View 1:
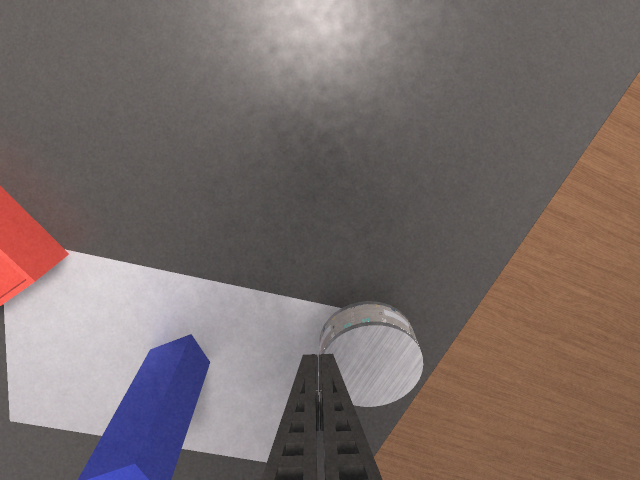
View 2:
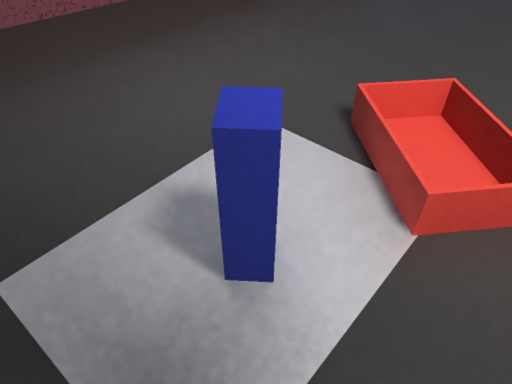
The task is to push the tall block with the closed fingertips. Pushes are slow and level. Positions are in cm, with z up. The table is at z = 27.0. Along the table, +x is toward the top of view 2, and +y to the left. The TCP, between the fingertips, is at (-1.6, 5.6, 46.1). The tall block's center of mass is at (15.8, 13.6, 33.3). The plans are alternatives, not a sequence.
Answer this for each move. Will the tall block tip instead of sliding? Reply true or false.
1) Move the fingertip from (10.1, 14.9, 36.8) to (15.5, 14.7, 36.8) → true
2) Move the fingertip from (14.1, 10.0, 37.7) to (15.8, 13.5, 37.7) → true
